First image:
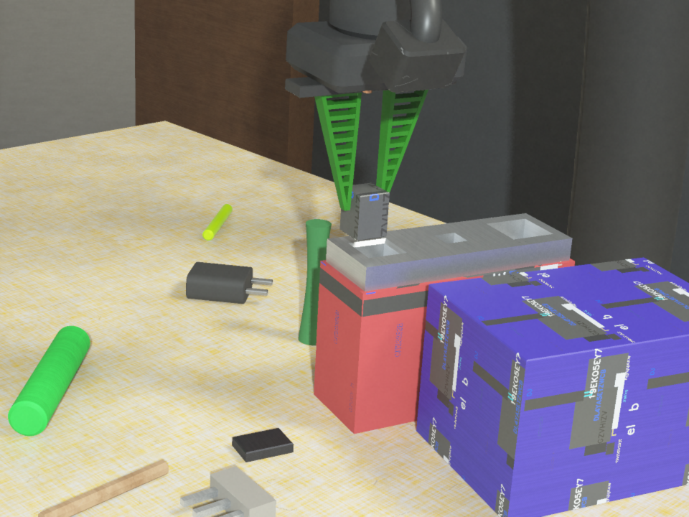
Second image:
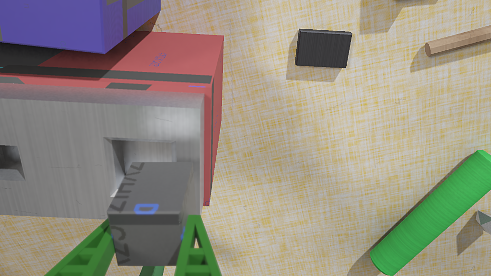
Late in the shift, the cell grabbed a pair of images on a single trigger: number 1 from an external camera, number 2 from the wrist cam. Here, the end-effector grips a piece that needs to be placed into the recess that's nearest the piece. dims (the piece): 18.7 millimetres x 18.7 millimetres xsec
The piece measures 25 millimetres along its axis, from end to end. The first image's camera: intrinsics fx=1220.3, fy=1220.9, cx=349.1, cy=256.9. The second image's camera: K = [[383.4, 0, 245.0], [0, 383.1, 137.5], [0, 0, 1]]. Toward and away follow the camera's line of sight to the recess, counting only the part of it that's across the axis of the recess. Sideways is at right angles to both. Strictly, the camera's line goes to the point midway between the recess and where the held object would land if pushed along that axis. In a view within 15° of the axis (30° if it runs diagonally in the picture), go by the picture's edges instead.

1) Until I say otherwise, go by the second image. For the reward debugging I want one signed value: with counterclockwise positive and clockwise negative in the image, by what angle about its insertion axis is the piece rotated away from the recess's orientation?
3°

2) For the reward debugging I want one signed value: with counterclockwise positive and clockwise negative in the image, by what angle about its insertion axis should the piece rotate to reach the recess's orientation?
-3°

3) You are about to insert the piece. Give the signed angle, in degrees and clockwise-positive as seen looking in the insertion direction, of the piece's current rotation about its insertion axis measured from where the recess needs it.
-3°

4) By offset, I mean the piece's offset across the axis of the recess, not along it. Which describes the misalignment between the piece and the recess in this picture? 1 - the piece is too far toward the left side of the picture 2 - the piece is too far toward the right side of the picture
2

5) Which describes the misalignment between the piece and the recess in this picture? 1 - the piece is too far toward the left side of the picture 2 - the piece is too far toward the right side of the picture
2

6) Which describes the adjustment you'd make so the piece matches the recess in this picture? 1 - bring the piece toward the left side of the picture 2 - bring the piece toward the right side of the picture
1
